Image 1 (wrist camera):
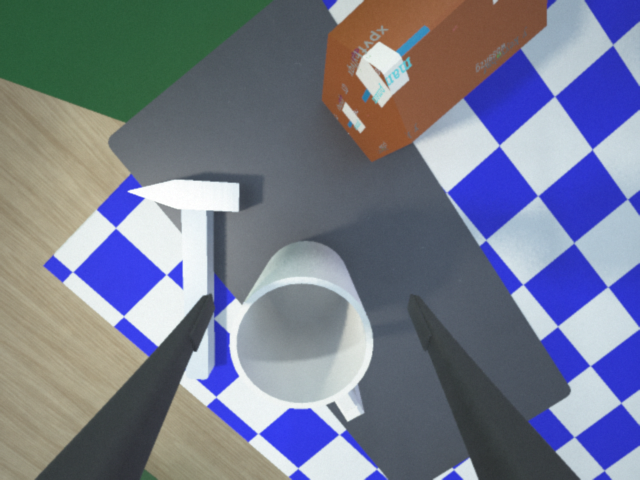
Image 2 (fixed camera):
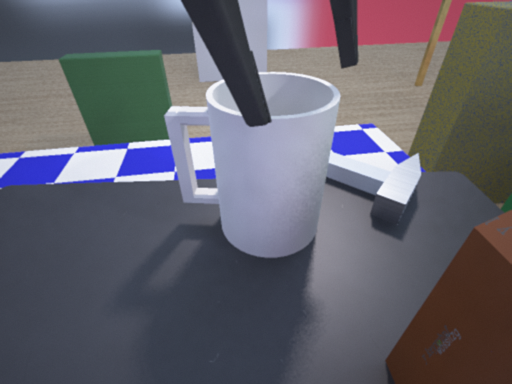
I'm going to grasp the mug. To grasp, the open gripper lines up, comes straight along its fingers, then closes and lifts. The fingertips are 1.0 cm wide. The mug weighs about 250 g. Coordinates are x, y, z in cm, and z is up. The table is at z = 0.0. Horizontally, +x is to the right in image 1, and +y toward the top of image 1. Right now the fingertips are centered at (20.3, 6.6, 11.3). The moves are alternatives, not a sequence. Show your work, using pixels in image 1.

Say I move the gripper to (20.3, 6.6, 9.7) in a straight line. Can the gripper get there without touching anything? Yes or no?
Path of the gripper's tip: (312, 301) to (312, 290)
Height above the table: 11.3 cm to 9.7 cm
Nothing is in the way.
Answer: Yes

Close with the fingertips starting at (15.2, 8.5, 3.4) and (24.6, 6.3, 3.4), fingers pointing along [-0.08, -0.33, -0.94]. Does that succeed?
Open fingertips: (244, 237) and (367, 265)
Their height above the table: 3.4 cm
Way in: clear.
The fingers overlap it by 2.1 cm from their tips.
They only catch its edge, so the first finger pushes it aside.
Answer: No.

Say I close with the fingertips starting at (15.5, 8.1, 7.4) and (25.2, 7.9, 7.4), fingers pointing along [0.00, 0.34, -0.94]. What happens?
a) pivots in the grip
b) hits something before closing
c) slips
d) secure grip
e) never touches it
Open fingertips: (234, 255) and (389, 256)
Their height above the table: 7.4 cm
Way in: clear.
The fingers overlap it by 3.4 cm from their tips.
They meet a corner or a slope.
That's too steep for friction to hold.
Answer: c
